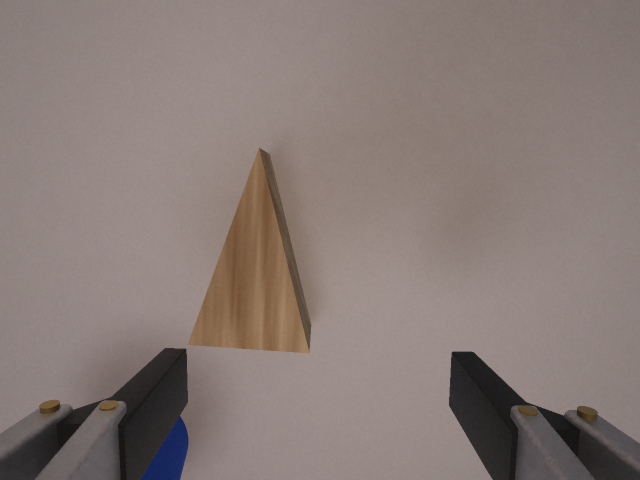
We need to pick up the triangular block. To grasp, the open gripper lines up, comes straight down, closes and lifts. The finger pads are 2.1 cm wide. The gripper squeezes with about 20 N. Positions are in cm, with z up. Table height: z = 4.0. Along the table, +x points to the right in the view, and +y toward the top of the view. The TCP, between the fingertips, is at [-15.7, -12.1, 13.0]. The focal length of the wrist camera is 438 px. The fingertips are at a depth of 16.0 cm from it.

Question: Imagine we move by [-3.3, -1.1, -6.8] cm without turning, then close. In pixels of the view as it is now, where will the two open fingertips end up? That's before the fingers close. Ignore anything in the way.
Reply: [163, 339] and [347, 341]

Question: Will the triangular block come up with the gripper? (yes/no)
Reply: yes

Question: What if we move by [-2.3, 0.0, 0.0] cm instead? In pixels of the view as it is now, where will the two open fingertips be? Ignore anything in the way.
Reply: [125, 376] and [387, 379]
